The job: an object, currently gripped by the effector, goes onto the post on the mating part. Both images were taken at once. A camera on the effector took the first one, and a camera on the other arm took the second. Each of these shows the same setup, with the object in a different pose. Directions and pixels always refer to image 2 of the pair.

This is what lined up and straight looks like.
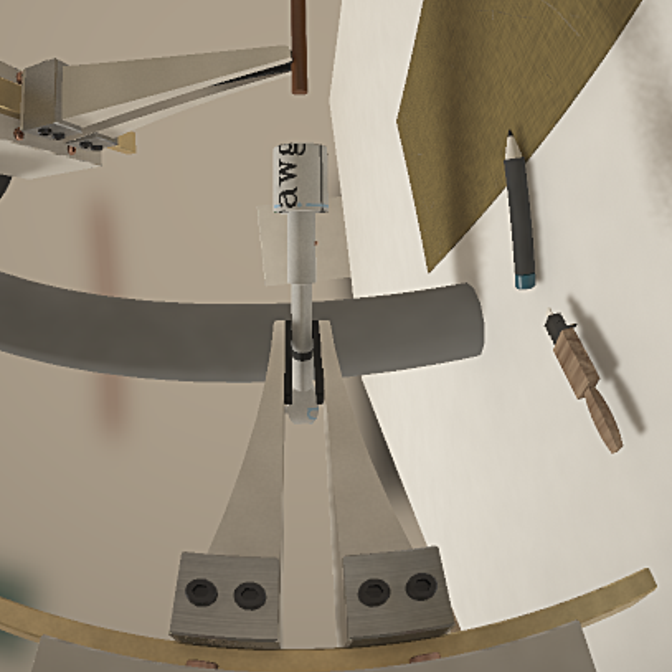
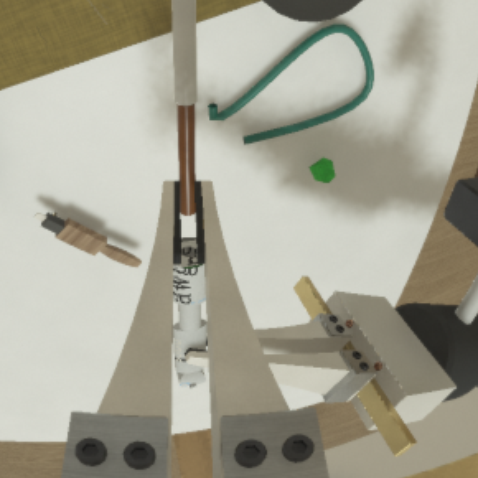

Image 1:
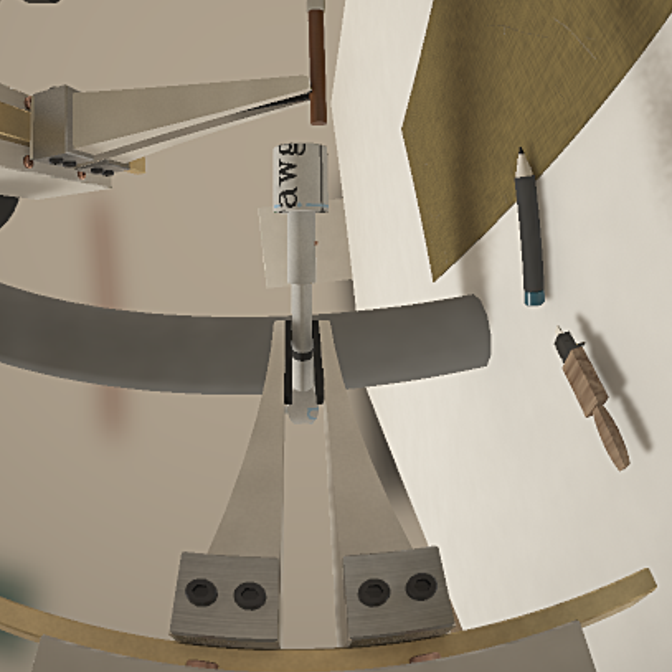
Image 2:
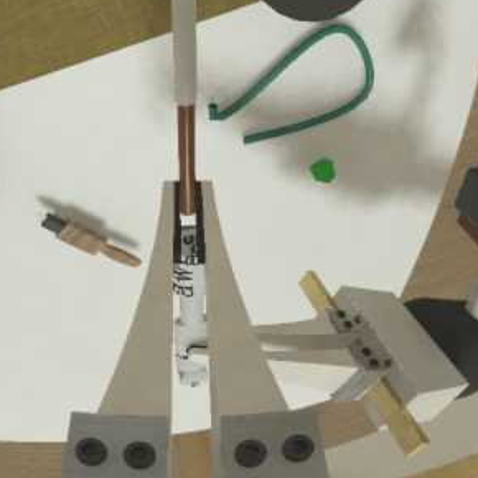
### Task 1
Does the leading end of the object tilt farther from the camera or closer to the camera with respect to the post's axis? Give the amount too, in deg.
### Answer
0°
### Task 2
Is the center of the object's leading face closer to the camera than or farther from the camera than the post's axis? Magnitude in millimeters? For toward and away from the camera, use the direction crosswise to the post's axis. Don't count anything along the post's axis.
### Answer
Closer, 6.0 mm
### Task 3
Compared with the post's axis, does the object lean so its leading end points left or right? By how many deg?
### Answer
0°
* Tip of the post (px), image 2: (187, 211)
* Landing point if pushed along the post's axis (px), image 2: (190, 222)
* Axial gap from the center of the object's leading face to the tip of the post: 7.9 mm
